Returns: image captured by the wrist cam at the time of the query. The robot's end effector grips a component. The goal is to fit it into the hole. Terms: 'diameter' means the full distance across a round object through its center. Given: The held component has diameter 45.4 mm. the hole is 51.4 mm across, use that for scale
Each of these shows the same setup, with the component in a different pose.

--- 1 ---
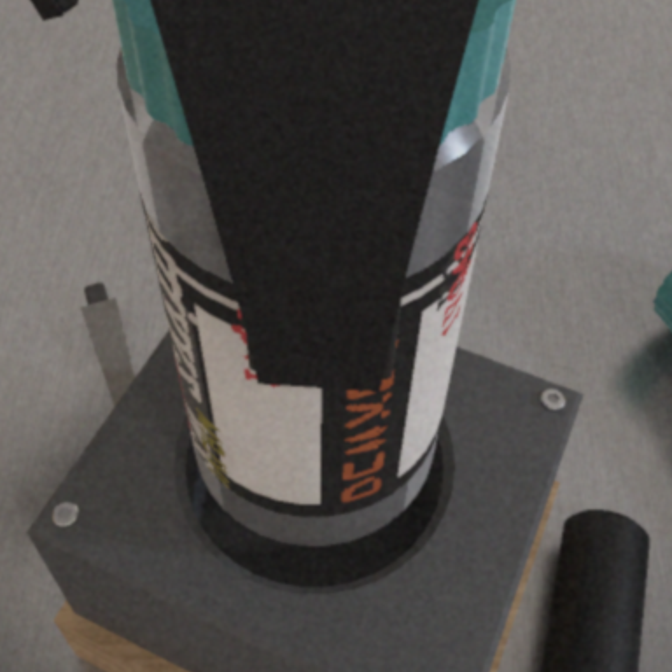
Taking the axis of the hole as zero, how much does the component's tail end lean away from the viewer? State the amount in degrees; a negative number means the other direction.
0

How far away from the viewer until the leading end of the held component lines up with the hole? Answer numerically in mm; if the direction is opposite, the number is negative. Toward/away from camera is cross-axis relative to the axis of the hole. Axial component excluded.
0

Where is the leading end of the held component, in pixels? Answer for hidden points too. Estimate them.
[314, 435]

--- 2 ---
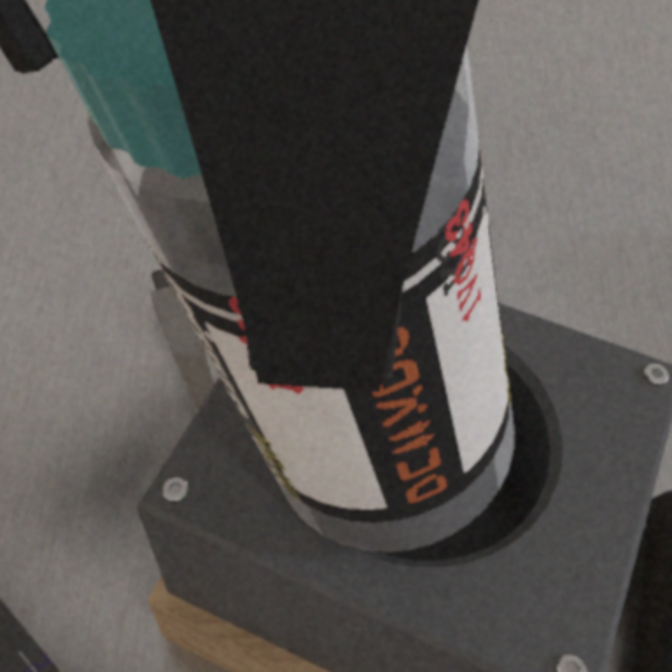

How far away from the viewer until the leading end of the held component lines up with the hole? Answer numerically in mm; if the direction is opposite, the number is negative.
6

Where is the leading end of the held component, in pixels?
[393, 441]

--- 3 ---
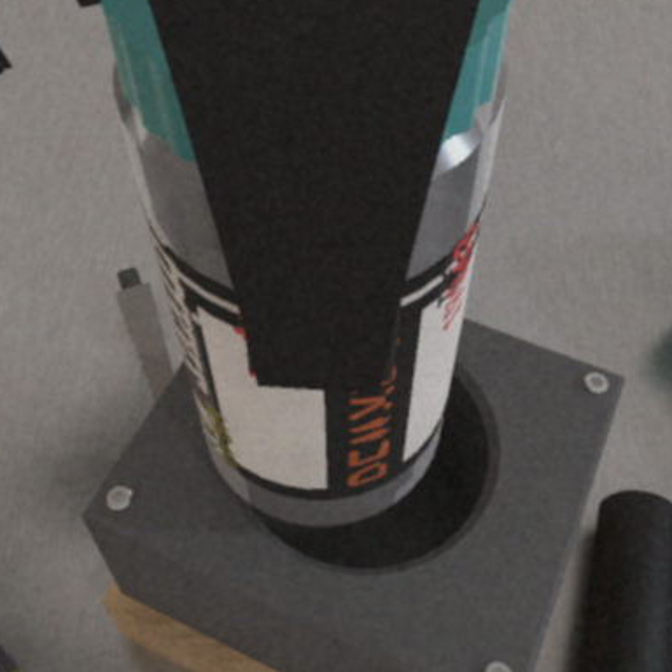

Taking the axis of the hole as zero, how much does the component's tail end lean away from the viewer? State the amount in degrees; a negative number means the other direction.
-2

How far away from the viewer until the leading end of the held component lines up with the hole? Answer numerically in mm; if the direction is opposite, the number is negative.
0

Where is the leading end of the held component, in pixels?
[322, 416]
